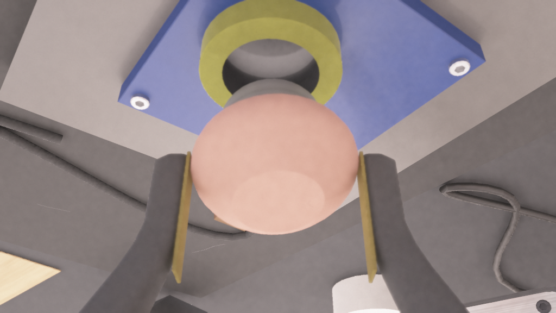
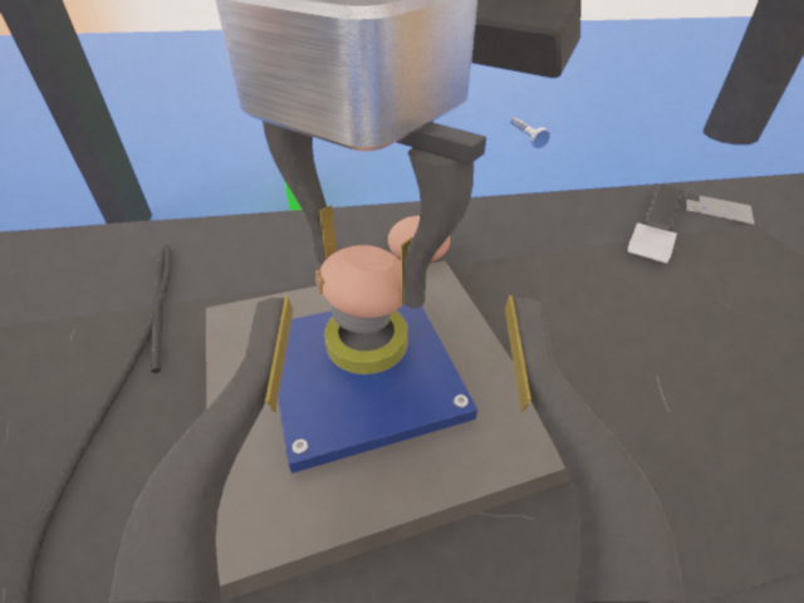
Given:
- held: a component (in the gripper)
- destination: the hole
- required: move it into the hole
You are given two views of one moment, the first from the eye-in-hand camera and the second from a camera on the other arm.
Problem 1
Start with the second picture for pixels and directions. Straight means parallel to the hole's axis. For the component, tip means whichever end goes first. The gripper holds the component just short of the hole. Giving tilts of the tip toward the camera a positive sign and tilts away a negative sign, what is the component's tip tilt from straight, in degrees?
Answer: +5.3°
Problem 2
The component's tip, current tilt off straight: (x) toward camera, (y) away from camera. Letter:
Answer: x
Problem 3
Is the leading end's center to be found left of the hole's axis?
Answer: yes
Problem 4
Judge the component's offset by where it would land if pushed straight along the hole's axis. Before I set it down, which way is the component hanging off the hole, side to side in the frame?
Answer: Left
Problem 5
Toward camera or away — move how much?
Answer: 2.4 mm away from the camera.
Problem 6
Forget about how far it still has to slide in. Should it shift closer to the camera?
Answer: No
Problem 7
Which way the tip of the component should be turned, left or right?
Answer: It should be turned to the right.
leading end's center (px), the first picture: (270, 118)
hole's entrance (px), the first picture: (270, 76)
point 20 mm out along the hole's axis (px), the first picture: (270, 133)
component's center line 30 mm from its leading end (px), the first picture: (278, 202)
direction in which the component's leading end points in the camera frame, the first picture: [-0.07, -0.69, 0.72]
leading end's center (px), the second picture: (360, 315)
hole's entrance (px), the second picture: (366, 330)
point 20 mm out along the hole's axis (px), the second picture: (364, 298)
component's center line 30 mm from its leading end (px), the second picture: (369, 258)
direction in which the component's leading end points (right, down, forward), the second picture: [-0.17, 0.80, 0.57]
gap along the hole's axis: 12.3 mm
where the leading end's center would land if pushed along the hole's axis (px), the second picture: (362, 334)
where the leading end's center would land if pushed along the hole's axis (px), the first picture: (271, 84)
